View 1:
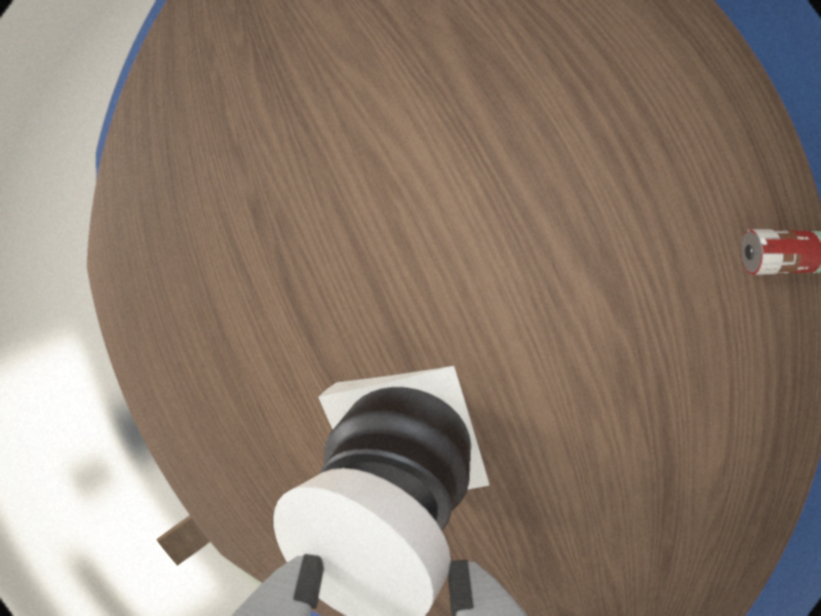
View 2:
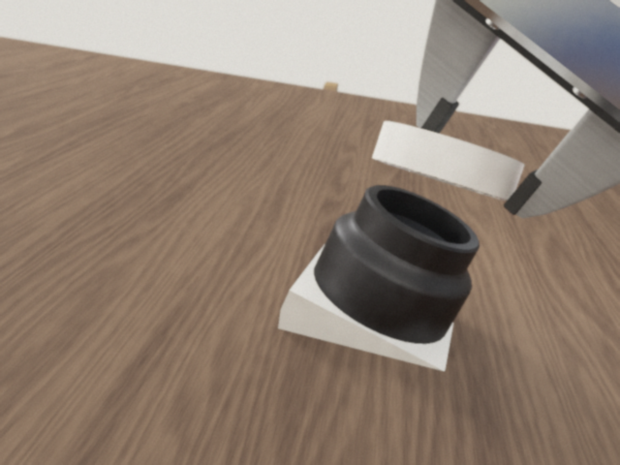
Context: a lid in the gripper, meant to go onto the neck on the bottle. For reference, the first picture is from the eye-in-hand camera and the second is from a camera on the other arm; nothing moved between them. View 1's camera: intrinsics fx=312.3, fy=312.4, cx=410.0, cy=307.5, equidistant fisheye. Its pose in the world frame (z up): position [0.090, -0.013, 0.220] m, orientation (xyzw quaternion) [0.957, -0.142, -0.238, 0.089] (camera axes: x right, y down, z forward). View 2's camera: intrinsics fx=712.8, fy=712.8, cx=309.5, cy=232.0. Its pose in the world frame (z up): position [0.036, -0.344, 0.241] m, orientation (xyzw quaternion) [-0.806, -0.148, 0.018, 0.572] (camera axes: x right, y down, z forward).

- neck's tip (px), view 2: (423, 215)
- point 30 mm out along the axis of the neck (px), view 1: (352, 573)
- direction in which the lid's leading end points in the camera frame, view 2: [-0.30, 0.95, 0.11]
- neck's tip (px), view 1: (381, 505)
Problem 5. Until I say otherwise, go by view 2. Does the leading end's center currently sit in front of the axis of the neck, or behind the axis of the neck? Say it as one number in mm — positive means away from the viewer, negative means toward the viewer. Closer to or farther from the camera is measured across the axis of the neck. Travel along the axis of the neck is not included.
-2
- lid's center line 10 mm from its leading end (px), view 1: (350, 559)
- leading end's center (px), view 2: (440, 180)
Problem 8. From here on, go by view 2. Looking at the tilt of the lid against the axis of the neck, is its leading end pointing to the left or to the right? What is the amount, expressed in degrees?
right, 9.1°
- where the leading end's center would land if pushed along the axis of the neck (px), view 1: (381, 509)
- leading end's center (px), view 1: (368, 541)
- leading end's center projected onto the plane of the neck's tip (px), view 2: (421, 216)
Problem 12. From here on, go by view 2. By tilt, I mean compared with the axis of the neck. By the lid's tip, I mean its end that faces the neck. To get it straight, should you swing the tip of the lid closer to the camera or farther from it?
farther
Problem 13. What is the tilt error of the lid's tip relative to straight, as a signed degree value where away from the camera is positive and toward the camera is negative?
-15.1°
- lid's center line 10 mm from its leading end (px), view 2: (449, 154)
